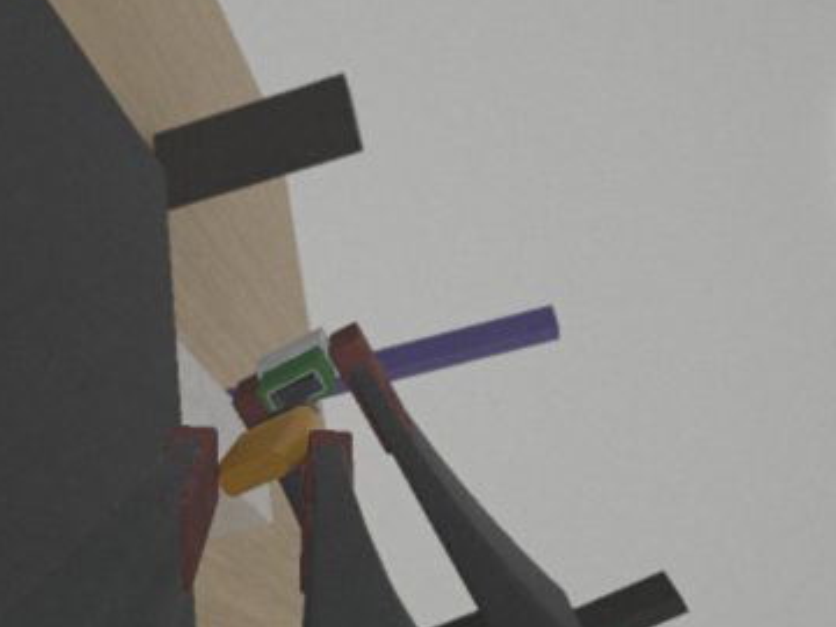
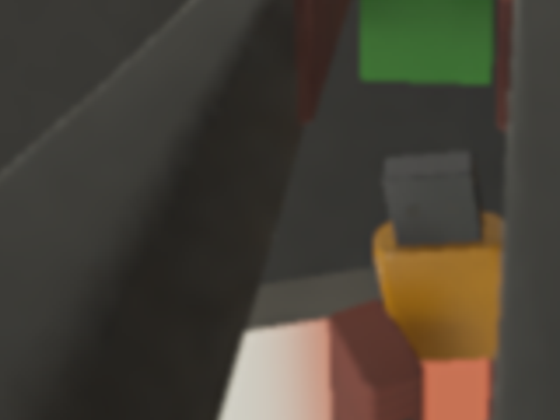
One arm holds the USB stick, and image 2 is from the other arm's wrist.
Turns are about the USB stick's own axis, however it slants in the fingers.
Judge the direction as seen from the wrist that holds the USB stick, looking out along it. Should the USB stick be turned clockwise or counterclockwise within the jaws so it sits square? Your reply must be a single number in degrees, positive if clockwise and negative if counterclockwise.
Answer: 30
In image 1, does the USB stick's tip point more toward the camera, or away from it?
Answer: away
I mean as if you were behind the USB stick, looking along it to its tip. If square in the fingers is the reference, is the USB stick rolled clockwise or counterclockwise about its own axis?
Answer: counterclockwise
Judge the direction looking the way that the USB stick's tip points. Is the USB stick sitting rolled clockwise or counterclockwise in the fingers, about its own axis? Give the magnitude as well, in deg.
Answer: 30 deg counterclockwise
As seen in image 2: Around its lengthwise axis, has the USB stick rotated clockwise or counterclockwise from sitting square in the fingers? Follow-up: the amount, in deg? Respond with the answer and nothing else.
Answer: 30 deg clockwise
